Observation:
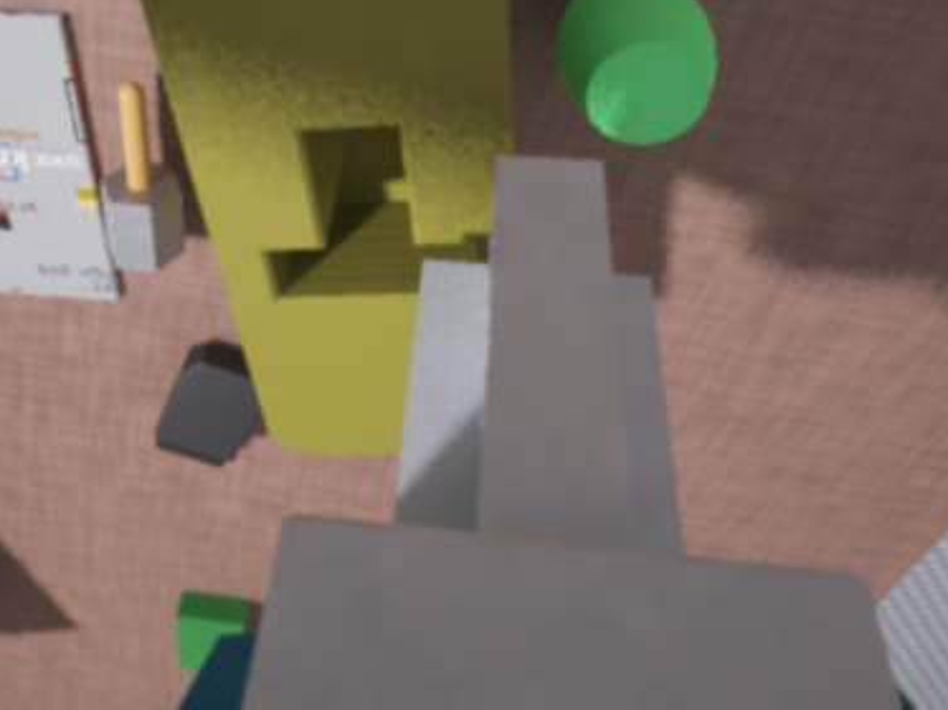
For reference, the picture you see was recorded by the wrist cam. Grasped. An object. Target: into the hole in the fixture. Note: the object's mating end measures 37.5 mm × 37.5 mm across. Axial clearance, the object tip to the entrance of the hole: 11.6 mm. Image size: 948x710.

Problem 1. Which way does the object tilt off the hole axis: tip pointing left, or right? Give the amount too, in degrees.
3° right
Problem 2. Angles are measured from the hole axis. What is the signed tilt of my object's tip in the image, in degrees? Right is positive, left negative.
3°
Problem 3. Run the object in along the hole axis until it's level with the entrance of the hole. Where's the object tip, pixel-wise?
[534, 193]
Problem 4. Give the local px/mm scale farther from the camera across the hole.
4.3
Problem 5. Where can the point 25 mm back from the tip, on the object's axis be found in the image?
[540, 381]
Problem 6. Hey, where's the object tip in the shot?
[539, 239]
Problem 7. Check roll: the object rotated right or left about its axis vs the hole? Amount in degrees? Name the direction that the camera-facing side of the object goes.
5° right
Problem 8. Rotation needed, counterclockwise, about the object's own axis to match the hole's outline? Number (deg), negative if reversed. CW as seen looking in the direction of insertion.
5
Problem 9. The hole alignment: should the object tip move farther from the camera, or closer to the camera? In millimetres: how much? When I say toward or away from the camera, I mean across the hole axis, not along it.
7.5 mm farther
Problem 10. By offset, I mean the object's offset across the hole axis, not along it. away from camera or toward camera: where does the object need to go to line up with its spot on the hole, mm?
away from camera, 7.5 mm
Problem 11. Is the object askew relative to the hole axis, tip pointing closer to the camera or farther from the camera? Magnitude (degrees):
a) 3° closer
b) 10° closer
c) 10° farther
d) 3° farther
b
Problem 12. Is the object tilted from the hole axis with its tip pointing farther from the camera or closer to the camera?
Closer
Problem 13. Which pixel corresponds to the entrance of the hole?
[364, 220]
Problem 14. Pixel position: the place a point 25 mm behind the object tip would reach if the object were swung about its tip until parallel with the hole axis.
[552, 362]
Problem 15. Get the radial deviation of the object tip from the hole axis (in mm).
30.6
